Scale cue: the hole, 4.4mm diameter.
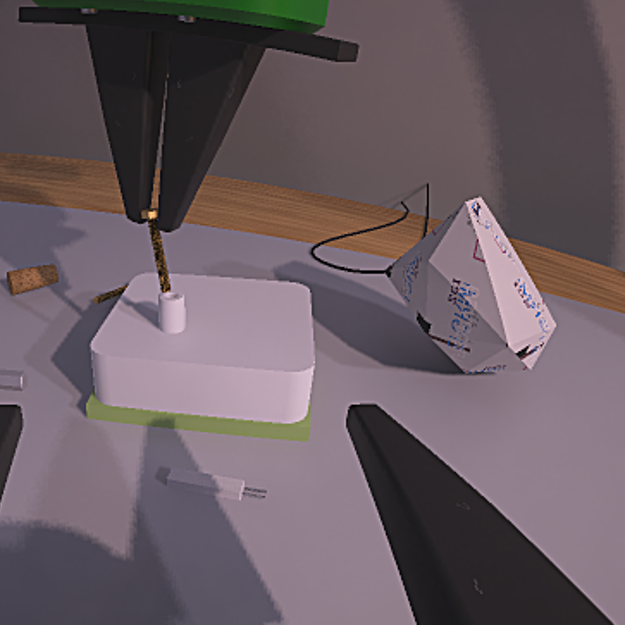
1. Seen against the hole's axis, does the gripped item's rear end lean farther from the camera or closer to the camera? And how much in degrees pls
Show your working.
If it were straight, the gripped item would be seen about 66° from end-on
It's seen about 74° from end-on
Its rear end leans 74 - 66 = 8° farther from the camera, so its tip points closer to the camera
Answer: Farther, 8°
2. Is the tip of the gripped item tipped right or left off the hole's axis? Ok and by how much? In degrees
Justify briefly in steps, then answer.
Tip at [166, 290]
30 mm back along its center line: [151, 211]
If it were straight, that would be at [164, 212]
The difference has a component of 13.9 px left
At about 2.84 px/mm, that's 13.9 / 2.84 = 4.9 mm
Its rear end leans asin(4.9 / 30) = 9° that way, so its tip points right
Answer: Right, 9°
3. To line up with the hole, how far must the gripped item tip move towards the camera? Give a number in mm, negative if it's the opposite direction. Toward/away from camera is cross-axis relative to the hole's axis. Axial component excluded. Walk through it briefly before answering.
Tip at [166, 290], hole at [171, 295]
Gap along the axis ≈ 3.6 mm
Pushed straight in, it lands at [166, 299]
Its miss has a component of 4.4 px closer to the camera
Scale that way ≈ 1.11 px/mm
Offset = 4.4 / 1.11 = 4.0 mm
Answer: -4.0
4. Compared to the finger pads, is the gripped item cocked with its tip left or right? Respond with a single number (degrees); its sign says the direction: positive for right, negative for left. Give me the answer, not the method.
20
